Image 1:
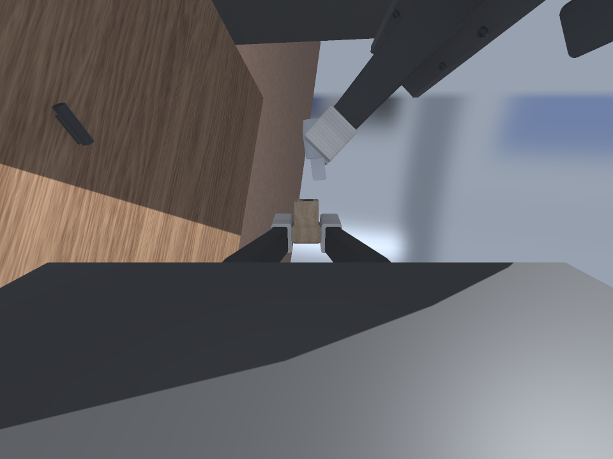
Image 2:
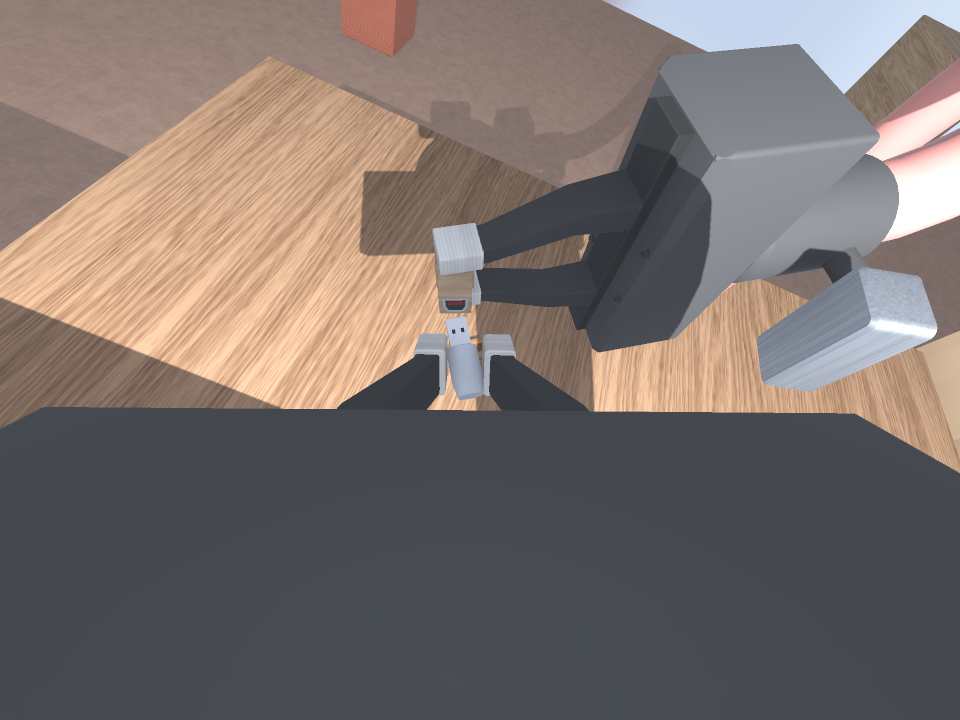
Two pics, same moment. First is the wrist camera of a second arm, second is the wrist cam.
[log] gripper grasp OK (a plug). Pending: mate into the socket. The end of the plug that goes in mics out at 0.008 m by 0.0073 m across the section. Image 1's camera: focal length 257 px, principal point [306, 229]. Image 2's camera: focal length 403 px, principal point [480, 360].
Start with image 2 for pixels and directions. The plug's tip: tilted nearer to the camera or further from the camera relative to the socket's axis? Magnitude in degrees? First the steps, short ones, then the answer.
If it were straight, the plug would be seen about 60° from end-on
It's seen about 68° from end-on
Its tail end leans 68 - 60 = 8° further from the camera, so its tip points nearer to the camera
So: 8° nearer
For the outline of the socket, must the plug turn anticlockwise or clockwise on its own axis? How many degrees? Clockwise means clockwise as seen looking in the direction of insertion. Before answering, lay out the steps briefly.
Across its tip, its midline runs from [445, 322] to [465, 319]
Matched to the socket, that would run from [445, 322] to [465, 319]
So it's rolled about 0°
So: 0°
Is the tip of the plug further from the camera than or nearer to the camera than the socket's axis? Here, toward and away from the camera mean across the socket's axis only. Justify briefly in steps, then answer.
Image 2: tip at [455, 321], socket at [455, 305]
Image 1: tip at [319, 178], socket at [306, 200]
Let g be the gap along the axis, d the offset away from image 2's camera, and s the offset to the right in image 2
s ≈ -0.1 mm
In image 2 it looks 6.3 mm out along the axis: 0.85 g + 0.53 d = 6.3
In image 1 it looks 7.3 mm across the axis (right is positive): -1.0 d - 0.01 s = 7.3
Solving: g = 12.0 mm, d = -7.3 mm
So: Nearer
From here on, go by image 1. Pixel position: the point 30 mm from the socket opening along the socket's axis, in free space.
[306, 145]
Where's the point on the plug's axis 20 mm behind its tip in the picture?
[315, 141]
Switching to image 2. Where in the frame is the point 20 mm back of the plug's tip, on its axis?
[465, 367]
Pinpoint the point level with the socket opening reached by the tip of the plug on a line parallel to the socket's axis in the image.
[455, 295]
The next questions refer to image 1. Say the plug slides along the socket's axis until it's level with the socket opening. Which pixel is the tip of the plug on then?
[319, 200]
